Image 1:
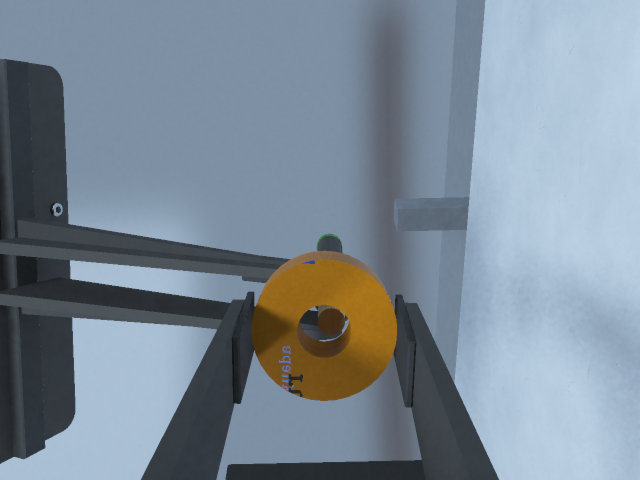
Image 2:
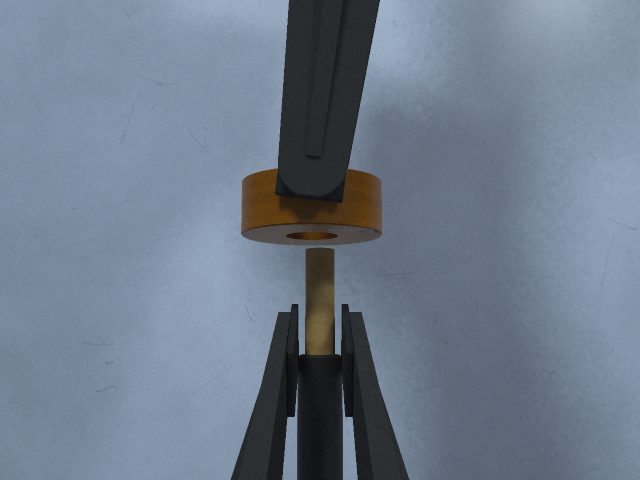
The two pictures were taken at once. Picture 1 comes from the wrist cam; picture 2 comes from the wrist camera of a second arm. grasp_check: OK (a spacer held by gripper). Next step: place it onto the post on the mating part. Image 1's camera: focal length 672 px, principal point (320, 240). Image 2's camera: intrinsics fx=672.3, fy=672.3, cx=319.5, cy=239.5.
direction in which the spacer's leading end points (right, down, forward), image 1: [0.01, -0.15, 0.99]
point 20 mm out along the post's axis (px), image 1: (332, 346)

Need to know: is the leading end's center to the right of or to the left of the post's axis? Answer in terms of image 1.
left

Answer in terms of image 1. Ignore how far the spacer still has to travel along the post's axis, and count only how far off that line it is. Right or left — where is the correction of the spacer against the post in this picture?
Right
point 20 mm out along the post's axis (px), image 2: (320, 165)
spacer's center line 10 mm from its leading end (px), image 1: (324, 328)
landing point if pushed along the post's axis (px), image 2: (311, 248)

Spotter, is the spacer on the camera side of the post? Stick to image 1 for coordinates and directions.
Yes

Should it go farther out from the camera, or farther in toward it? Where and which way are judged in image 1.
Farther out from the camera, 2 mm.
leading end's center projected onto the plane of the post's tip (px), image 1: (324, 313)
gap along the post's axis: 0.3 cm
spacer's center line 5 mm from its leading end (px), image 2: (311, 214)
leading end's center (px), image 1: (324, 317)
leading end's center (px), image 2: (311, 236)
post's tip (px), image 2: (320, 249)
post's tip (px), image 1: (331, 321)
